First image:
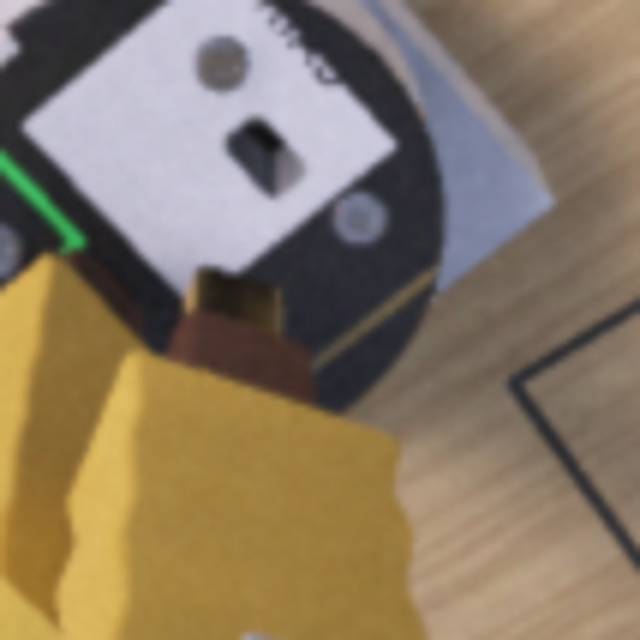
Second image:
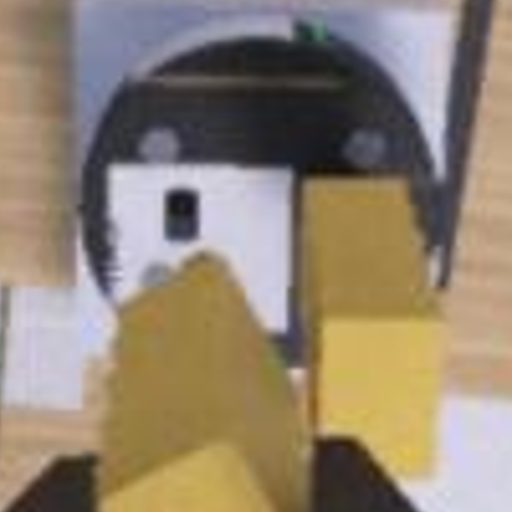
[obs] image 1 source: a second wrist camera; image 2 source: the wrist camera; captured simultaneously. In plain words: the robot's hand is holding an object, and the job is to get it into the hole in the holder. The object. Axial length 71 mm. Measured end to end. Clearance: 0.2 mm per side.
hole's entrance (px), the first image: [265, 157]
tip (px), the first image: [232, 297]
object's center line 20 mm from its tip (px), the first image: [233, 434]
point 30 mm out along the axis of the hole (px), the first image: [273, 306]
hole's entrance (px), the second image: [181, 215]
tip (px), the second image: [206, 279]
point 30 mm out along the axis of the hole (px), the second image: [173, 295]
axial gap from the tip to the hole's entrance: 23.8 mm
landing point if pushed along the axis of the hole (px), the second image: [210, 217]
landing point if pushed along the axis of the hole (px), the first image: [231, 181]
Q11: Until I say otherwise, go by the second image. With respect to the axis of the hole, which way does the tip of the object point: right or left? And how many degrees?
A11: 1 degree left
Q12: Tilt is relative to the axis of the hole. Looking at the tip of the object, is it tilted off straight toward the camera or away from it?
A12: Away
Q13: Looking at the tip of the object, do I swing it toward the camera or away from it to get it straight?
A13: Toward
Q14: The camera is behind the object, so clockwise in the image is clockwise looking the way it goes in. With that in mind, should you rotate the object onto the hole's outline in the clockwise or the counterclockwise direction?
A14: Rotate it in the clockwise direction.
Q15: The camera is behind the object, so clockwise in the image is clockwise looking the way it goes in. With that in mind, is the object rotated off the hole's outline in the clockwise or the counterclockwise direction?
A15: It's rotated off in the counterclockwise direction.
